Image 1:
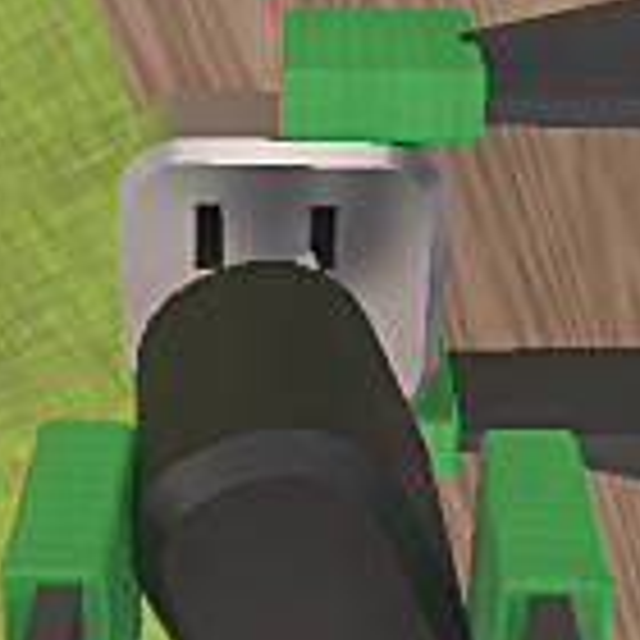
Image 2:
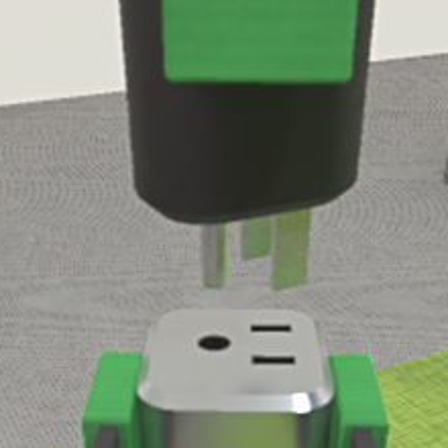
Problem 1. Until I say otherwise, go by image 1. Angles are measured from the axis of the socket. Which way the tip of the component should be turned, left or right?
It should be turned to the right.

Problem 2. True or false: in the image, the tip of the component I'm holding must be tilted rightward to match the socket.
True

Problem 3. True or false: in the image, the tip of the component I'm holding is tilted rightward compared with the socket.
False

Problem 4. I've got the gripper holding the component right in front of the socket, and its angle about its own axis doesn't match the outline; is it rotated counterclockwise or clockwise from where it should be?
It's rotated 24° counterclockwise from where it should be.

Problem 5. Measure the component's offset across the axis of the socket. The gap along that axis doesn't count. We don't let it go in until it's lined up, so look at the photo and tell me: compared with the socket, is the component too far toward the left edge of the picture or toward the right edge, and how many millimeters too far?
Toward the right edge, 1.9 mm
